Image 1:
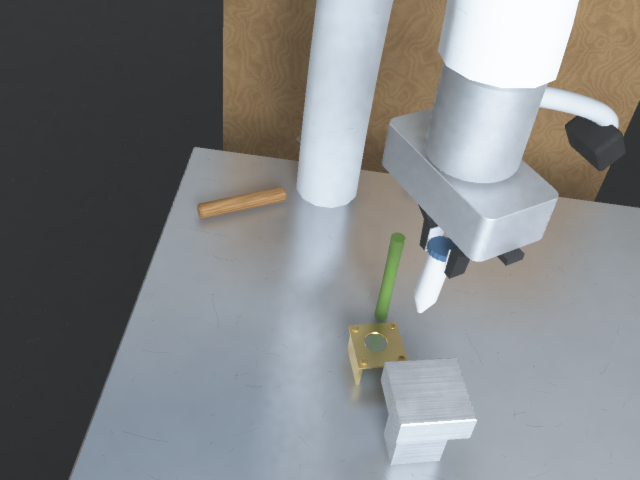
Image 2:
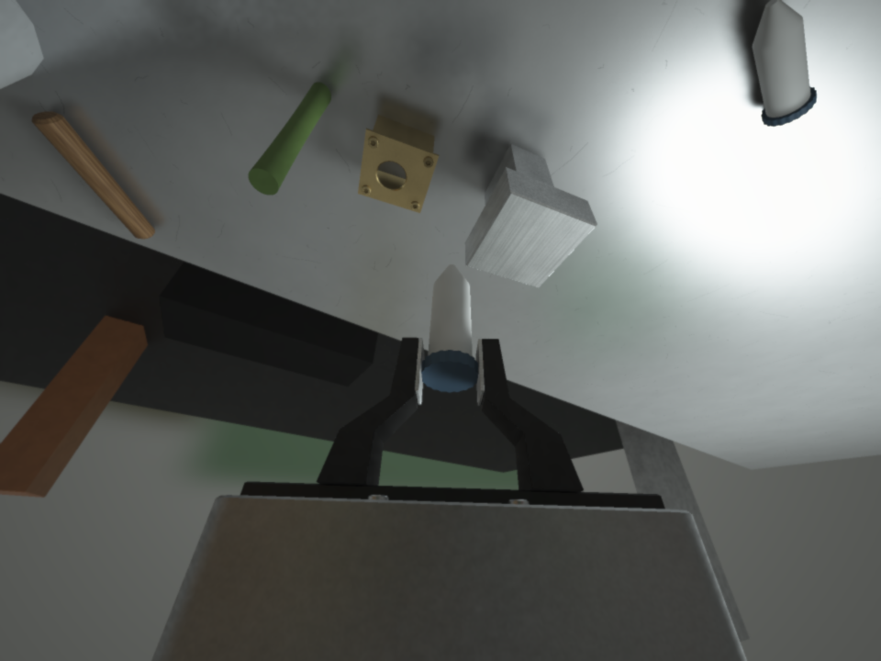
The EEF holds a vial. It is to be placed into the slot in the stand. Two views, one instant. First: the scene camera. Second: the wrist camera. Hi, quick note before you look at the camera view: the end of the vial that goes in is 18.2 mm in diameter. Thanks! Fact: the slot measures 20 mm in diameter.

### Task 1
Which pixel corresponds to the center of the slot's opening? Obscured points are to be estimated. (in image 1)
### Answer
(375, 341)
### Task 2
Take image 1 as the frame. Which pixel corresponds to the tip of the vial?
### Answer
(419, 310)
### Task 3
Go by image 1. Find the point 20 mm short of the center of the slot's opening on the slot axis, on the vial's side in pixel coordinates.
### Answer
(379, 327)
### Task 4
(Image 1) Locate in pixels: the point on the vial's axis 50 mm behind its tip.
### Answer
(437, 264)
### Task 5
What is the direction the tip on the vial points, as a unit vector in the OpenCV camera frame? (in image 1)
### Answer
[-0.17, 0.74, 0.64]
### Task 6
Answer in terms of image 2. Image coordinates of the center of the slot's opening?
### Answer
(391, 176)
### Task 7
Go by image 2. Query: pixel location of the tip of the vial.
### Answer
(451, 267)
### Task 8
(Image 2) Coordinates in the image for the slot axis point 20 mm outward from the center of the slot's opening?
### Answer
(387, 192)
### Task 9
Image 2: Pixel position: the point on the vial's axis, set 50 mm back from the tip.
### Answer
(450, 342)
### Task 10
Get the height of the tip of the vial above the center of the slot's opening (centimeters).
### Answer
8.8 cm
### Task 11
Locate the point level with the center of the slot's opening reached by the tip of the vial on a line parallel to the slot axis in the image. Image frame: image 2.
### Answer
(453, 178)
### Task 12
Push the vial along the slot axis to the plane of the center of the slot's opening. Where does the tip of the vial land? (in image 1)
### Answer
(401, 378)
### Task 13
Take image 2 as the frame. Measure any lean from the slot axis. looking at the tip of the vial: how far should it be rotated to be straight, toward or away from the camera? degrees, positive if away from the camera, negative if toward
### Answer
-5°
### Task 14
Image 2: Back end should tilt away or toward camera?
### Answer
away
